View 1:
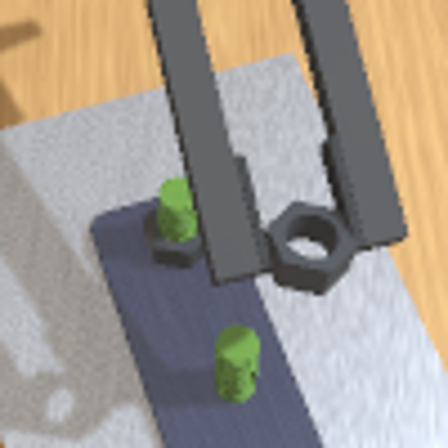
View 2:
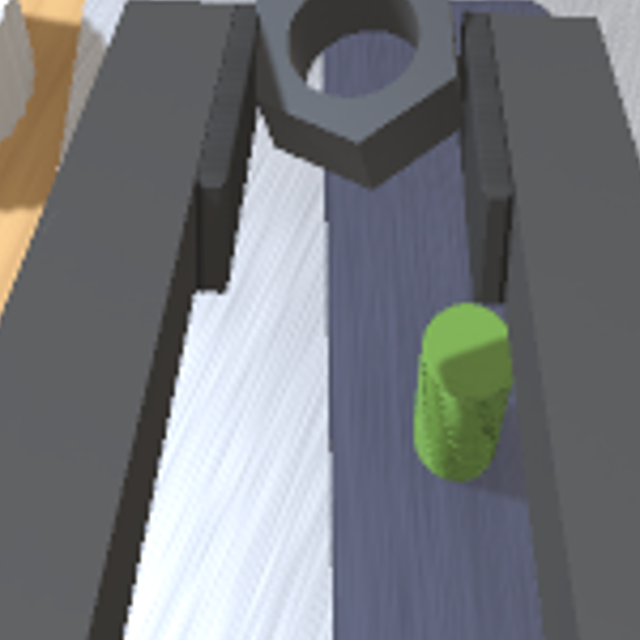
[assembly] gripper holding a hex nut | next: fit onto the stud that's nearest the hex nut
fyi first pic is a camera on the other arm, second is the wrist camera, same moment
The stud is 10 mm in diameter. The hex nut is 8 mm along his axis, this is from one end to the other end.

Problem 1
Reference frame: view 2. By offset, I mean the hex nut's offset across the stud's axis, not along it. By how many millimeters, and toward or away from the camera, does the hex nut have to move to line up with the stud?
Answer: 3.2 mm toward the camera.
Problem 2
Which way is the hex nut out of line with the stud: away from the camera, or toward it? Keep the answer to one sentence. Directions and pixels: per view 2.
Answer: It is out of line away from the camera.
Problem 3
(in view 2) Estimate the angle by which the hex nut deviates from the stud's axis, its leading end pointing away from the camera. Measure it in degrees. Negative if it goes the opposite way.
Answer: 5
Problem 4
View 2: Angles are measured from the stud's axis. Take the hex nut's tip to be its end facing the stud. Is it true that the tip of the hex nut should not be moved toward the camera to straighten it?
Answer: No
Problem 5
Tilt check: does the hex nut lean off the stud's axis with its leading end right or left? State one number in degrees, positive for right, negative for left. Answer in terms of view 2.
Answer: 8
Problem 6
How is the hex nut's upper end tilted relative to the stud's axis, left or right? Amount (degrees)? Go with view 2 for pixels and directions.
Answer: 8° left
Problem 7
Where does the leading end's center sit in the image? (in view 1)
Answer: (304, 261)
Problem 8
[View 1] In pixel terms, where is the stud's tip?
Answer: (237, 343)
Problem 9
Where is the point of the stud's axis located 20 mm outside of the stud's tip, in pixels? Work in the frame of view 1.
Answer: (239, 301)
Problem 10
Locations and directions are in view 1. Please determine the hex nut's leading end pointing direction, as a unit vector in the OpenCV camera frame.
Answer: [-0.13, 0.73, 0.67]
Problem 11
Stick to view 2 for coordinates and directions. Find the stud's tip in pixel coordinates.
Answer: (470, 349)
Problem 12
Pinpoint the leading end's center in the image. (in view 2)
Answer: (367, 87)
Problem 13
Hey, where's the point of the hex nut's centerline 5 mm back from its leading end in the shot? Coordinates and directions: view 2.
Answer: (359, 57)
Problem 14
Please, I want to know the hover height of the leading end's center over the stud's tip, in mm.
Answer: 39.8
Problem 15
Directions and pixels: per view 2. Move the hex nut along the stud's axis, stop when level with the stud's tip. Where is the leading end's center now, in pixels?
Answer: (358, 301)
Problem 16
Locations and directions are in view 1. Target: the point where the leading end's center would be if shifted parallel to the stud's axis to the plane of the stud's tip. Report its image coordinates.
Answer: (293, 348)
